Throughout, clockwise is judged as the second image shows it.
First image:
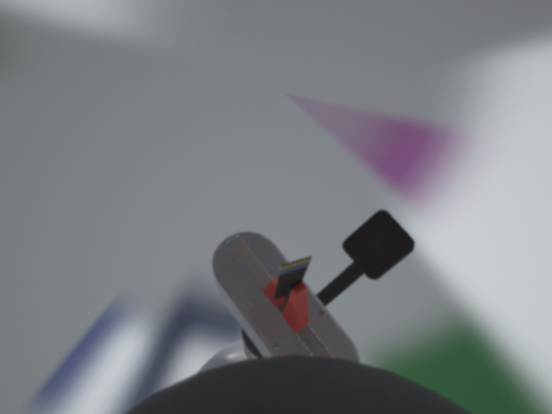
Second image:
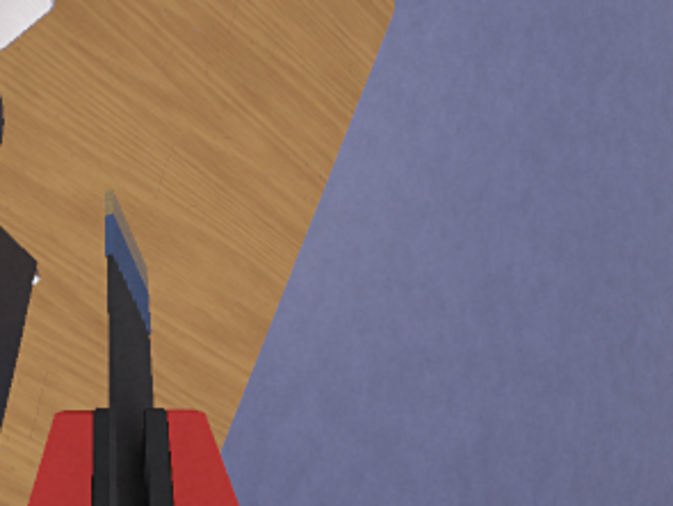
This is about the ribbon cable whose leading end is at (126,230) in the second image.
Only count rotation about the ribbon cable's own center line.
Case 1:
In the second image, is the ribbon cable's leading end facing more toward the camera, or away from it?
away
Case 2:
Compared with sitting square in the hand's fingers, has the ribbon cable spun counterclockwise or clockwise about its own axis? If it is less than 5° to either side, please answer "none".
counterclockwise
